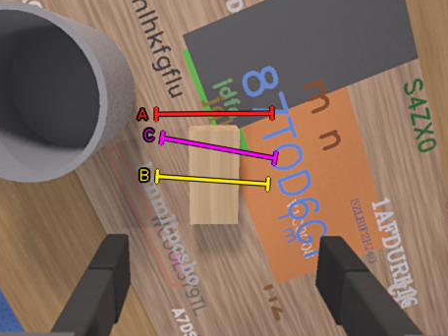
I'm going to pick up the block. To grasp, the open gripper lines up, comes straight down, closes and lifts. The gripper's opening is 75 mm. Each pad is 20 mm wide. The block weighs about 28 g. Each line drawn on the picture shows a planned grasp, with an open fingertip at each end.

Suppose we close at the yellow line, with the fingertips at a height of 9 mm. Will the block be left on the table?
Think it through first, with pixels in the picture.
Open fingertips: (157, 176) and (268, 184)
Way in: clear.
The fingers overlap it by 16 mm from their tips.
Width at the pads: 32 mm
Once gripped, the pads press on it head-on.
Weight: about 28 g
Center of mass: (213, 174), 5 mm horizontally from the middle of where it's gripped
The pads can hold that.
Answer: No.
